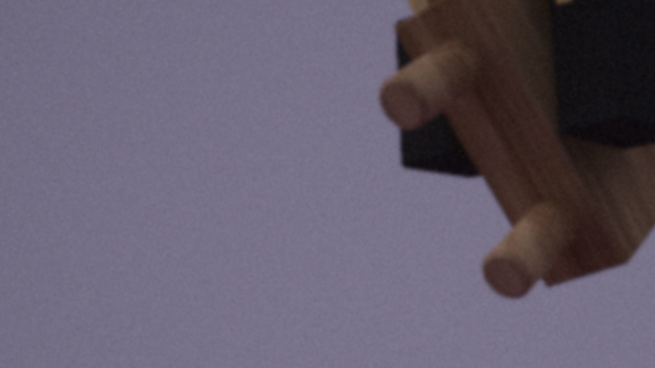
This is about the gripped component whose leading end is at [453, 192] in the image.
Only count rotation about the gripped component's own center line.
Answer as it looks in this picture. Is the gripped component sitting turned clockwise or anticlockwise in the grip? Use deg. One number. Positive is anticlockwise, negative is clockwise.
9
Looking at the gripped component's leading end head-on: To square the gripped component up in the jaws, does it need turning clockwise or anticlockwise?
clockwise
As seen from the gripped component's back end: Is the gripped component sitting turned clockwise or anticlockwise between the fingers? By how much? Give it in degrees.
9° clockwise
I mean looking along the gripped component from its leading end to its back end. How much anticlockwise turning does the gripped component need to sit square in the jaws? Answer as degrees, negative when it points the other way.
-9
